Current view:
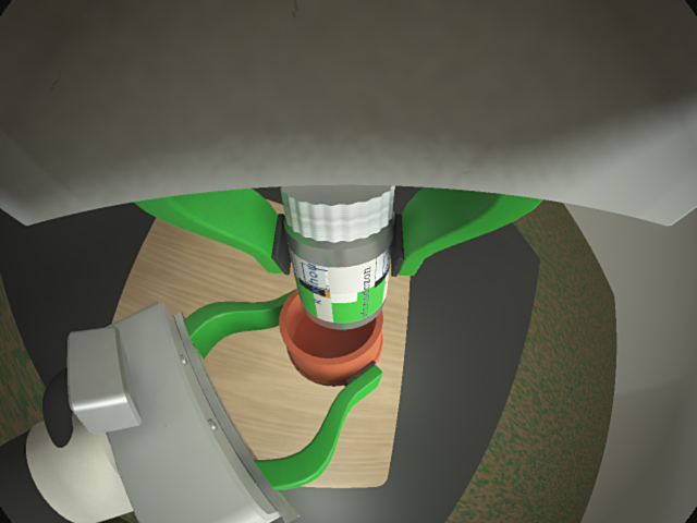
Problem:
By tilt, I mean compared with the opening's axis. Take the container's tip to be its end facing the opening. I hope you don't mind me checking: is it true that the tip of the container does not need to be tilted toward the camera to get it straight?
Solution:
Yes
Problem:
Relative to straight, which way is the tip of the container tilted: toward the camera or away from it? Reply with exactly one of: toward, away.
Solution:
toward
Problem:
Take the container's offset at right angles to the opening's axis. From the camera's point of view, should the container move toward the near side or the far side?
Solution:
Toward the near side.
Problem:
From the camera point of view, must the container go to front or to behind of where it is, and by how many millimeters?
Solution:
To front, 2.6 mm
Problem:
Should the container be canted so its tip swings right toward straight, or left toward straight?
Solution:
Right
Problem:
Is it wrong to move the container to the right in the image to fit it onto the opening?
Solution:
Yes
